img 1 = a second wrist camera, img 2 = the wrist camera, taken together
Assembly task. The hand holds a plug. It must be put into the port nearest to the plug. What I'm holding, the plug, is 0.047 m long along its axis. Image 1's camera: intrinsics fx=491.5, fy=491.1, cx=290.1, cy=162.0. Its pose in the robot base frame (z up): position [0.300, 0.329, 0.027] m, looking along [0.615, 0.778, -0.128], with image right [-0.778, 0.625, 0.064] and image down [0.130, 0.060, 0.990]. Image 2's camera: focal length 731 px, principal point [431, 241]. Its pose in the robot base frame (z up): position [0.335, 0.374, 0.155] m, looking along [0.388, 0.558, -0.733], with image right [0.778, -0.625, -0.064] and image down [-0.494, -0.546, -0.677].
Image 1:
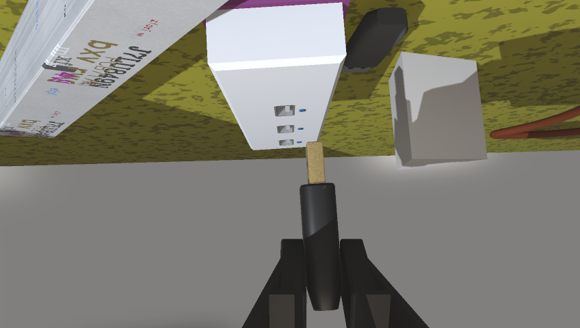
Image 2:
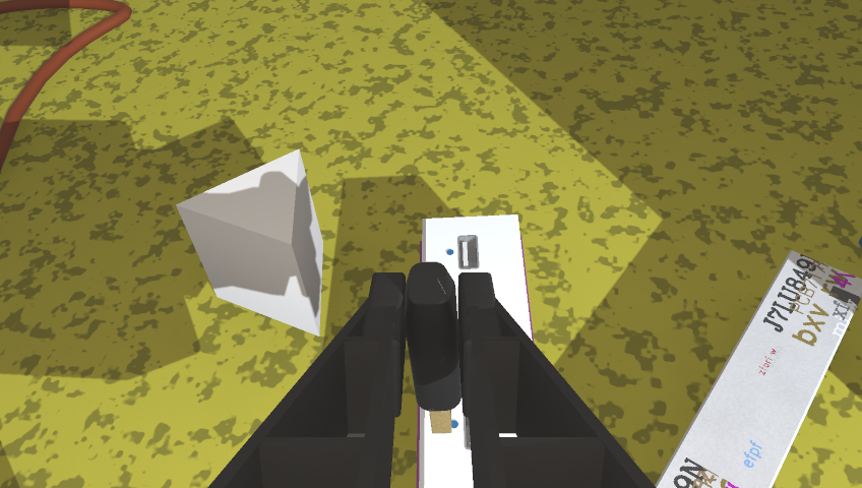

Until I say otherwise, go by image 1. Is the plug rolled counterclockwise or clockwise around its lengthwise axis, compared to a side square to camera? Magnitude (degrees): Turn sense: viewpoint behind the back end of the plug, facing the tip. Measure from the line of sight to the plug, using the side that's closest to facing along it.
3° clockwise
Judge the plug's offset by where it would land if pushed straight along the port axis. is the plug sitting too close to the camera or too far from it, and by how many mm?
too close to the camera, 2 mm
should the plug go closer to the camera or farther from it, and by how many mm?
farther from the camera, 2 mm
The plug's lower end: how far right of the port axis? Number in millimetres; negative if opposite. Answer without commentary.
+8
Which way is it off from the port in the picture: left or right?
Right
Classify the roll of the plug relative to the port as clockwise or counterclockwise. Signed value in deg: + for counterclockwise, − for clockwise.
0
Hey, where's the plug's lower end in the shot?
[313, 144]
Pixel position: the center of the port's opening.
[284, 110]
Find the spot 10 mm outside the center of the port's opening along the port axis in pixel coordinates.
[286, 143]
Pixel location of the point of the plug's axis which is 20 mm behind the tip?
[318, 212]
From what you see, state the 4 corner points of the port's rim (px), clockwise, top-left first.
[275, 106], [293, 105], [292, 115], [276, 116]
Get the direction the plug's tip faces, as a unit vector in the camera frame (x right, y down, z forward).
[-0.06, -0.99, 0.13]
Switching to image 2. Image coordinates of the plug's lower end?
[441, 410]
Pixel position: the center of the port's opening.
[476, 423]
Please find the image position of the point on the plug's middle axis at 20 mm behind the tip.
[436, 362]
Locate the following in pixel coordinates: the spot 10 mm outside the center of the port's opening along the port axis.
[475, 402]
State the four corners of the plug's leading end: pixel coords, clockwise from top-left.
[432, 388], [450, 387], [451, 433], [432, 434]
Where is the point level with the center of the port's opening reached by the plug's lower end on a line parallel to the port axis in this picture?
[444, 433]
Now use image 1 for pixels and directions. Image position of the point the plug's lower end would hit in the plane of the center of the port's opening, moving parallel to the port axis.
[310, 107]
